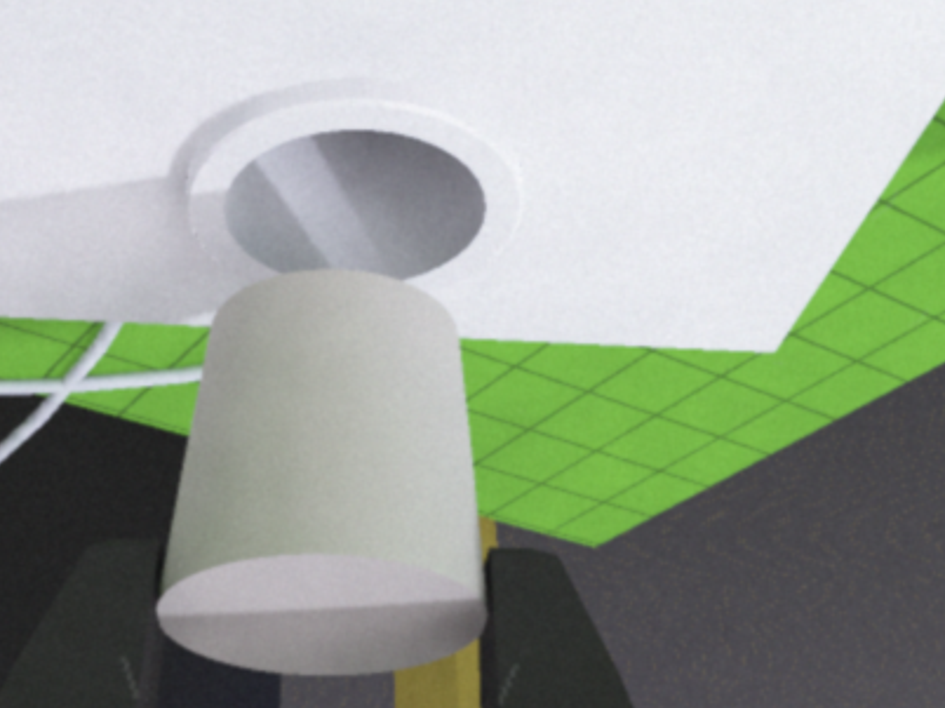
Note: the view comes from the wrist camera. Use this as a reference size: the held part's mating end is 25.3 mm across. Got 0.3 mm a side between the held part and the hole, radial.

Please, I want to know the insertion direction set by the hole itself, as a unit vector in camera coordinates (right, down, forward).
[-0.03, -0.73, 0.69]
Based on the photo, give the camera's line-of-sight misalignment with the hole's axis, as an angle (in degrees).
53.7 degrees
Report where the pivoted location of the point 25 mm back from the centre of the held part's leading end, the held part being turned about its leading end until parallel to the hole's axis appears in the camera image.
(332, 608)
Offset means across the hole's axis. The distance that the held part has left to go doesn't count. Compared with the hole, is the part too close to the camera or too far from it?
Too far
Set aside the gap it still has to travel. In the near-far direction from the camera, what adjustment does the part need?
Move it nearer the camera.
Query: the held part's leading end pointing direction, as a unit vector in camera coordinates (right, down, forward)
[0.00, -0.73, 0.69]
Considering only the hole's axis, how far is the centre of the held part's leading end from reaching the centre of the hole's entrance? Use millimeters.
11.2 mm
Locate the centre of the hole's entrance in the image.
(355, 213)
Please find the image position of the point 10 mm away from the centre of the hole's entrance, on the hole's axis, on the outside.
(355, 300)
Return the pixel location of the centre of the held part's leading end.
(334, 339)
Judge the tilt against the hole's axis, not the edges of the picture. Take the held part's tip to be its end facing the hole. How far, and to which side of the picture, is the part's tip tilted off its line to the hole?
1.7° to the right
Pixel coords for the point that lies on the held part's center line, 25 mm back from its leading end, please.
(323, 608)
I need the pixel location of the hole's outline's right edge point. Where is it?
(485, 213)
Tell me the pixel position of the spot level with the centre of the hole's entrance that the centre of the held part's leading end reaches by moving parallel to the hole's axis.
(335, 241)
